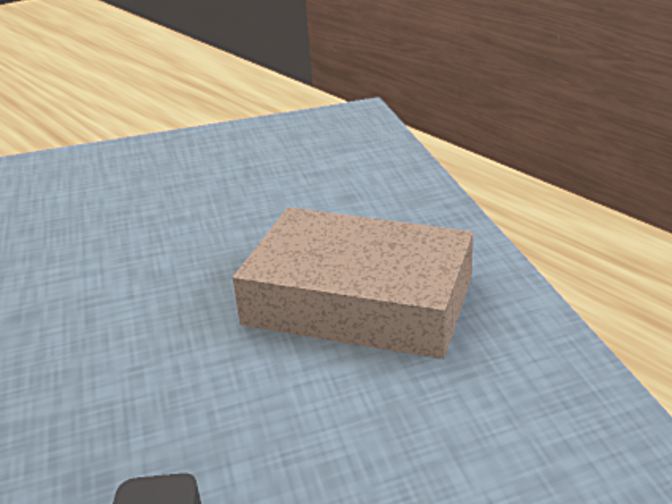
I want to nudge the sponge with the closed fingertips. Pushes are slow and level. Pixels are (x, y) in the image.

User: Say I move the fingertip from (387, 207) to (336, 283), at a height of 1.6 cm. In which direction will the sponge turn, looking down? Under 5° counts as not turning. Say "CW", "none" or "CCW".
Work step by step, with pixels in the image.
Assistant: In the image, it goes mostly down.
The center of mass is at (359, 277).
The push's line passes left of the center of mass.
Pushing down, left of the center of mass, turns it counterclockwise.
Answer: CCW
